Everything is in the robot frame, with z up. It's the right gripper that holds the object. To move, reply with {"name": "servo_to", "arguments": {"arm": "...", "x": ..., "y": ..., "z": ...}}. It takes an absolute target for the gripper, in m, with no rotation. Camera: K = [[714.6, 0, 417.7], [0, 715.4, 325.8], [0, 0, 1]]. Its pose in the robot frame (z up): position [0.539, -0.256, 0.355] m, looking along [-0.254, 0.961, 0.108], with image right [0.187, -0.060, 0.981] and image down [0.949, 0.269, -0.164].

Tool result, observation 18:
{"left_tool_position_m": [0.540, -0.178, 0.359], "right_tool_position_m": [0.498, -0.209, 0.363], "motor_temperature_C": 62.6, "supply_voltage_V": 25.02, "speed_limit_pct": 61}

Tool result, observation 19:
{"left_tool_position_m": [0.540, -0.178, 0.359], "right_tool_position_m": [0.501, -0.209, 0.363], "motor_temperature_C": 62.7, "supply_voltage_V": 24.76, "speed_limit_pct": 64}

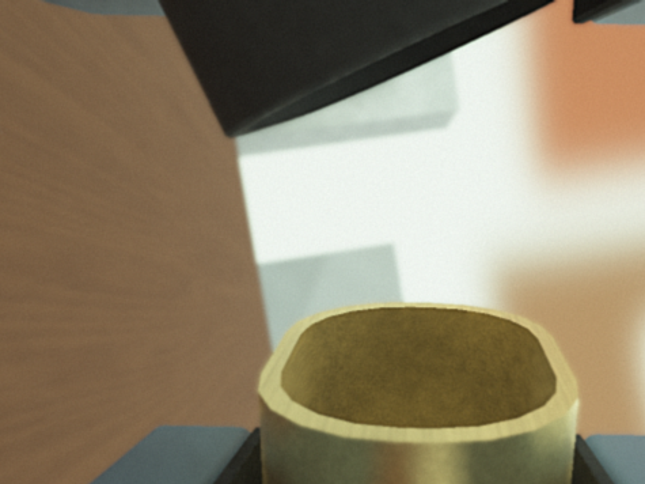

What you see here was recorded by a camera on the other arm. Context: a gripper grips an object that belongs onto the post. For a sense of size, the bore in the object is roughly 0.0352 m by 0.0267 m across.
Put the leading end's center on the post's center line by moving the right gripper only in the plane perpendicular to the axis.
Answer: {"name": "servo_to", "arguments": {"arm": "right", "x": 0.501, "y": -0.209, "z": 0.363}}

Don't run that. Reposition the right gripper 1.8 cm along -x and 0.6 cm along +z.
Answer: {"name": "servo_to", "arguments": {"arm": "right", "x": 0.483, "y": -0.209, "z": 0.369}}
